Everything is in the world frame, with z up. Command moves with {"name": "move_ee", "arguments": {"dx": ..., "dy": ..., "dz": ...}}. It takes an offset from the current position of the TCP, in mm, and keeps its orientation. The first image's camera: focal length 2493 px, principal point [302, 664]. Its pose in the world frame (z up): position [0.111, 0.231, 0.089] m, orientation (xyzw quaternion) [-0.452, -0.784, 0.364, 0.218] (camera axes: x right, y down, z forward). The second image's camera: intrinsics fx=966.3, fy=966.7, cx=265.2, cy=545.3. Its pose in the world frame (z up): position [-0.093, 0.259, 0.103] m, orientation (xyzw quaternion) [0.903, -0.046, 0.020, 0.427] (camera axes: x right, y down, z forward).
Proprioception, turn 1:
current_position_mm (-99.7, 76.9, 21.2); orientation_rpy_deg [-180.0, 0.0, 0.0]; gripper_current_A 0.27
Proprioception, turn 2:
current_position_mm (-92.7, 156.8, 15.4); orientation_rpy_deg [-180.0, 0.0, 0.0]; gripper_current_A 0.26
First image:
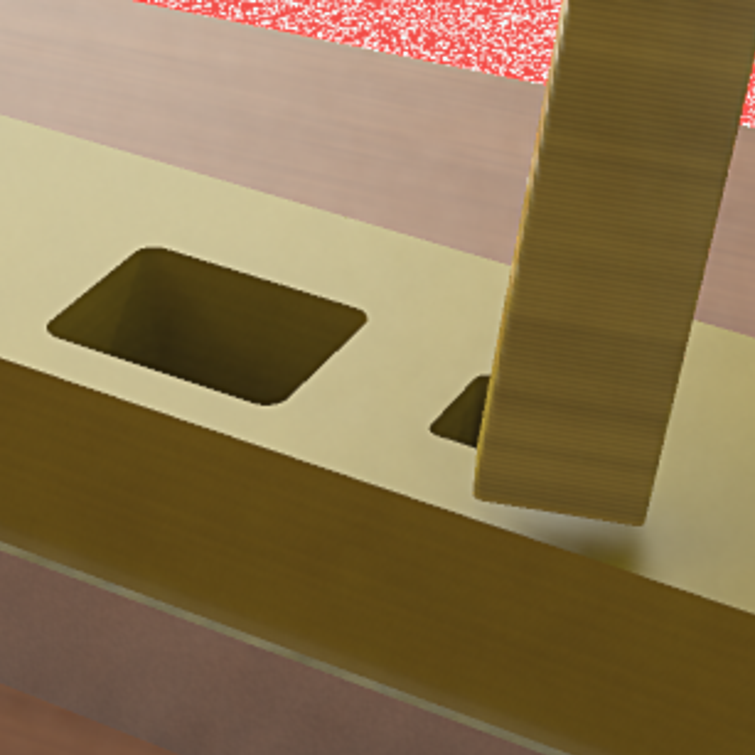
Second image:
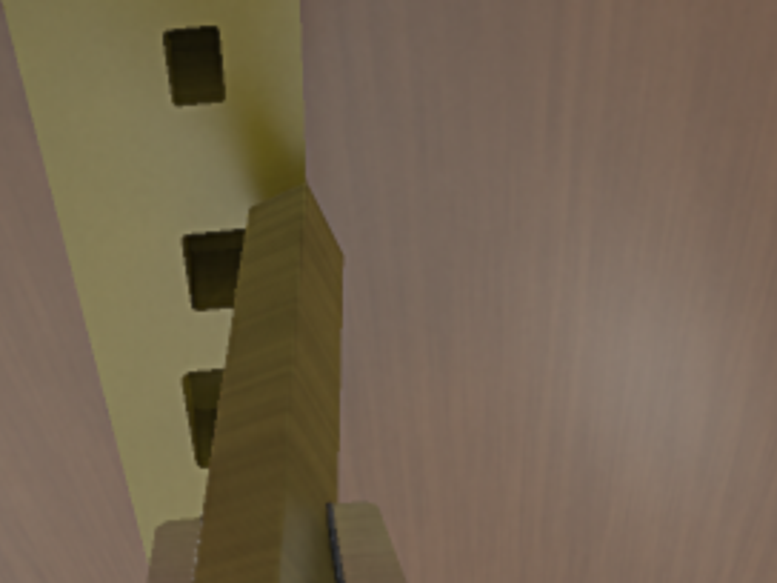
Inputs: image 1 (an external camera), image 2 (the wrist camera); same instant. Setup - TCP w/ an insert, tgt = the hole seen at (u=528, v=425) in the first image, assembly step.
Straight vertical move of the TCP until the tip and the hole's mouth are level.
{"name": "move_ee", "arguments": {"dx": 0.0, "dy": 0.0, "dz": -5.9}}

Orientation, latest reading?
[-180.0, 0.0, 0.0]

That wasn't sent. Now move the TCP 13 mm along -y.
{"name": "move_ee", "arguments": {"dx": 0.0, "dy": -13.0, "dz": 0.0}}

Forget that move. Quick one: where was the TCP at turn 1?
(-99.7, 76.9, 21.2)
